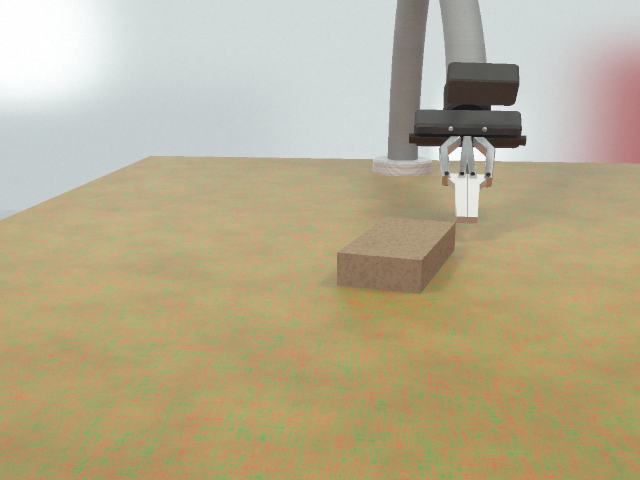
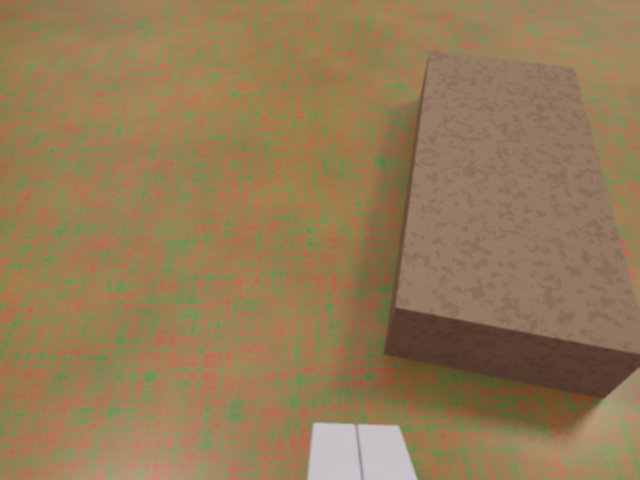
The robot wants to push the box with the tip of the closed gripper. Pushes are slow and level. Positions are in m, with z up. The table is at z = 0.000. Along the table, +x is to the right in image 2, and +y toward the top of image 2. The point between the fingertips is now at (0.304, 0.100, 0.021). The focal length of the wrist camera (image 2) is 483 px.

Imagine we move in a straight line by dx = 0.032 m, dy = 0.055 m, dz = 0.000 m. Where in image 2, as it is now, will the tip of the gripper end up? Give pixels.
(451, 258)

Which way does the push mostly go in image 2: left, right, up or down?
up

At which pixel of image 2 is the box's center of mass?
(496, 184)

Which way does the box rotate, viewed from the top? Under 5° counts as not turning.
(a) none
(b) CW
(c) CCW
a

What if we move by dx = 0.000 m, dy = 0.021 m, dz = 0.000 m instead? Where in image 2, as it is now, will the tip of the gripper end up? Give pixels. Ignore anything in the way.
(351, 359)
